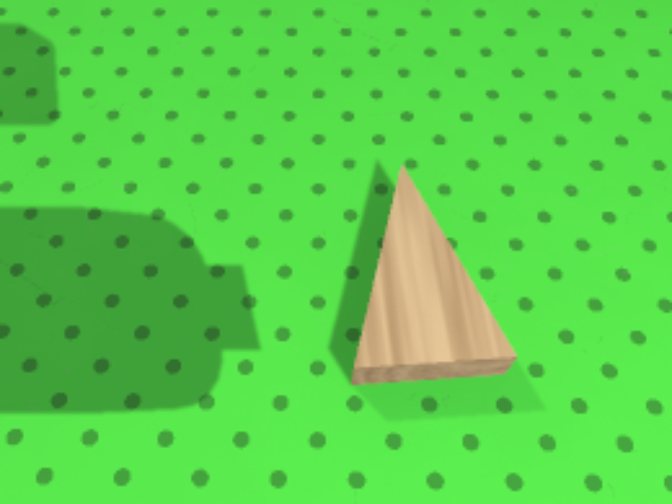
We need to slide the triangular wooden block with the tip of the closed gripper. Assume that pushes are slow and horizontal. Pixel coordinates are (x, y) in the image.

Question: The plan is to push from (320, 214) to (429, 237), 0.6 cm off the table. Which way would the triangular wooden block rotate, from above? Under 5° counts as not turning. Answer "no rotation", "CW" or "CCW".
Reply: CW
